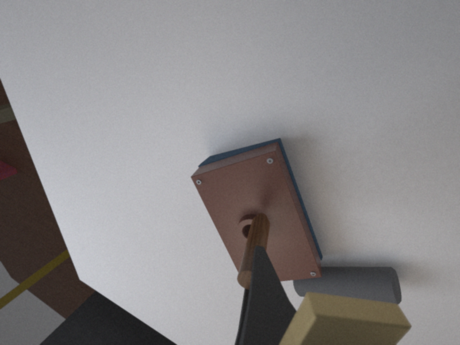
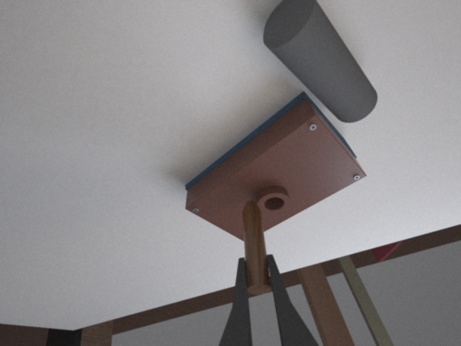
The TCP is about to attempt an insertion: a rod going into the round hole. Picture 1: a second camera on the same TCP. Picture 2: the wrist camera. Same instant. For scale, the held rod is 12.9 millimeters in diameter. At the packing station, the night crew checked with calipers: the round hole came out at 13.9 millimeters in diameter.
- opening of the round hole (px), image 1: [251, 232]
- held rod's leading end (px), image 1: [262, 217]
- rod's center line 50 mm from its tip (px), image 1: [251, 267]
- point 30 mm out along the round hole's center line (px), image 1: [243, 260]
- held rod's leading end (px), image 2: [250, 204]
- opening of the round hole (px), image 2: [273, 204]
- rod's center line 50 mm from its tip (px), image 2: [257, 272]
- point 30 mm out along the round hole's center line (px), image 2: [282, 241]
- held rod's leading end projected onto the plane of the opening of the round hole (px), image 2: [250, 203]
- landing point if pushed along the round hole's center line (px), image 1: [262, 217]

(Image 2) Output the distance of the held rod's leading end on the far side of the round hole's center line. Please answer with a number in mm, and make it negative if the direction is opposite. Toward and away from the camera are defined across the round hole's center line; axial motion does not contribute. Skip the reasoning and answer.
-4.8

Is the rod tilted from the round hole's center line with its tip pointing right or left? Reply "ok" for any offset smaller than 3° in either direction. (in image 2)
ok

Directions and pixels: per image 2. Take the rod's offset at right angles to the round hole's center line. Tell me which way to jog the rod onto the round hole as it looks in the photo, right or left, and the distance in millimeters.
Right, 16.0 millimeters

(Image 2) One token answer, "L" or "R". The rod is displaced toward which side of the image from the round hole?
L

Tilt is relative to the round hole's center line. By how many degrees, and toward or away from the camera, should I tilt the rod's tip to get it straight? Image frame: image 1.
2 degrees, toward the camera.

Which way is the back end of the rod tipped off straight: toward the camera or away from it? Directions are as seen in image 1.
The back end is tipped toward the camera.
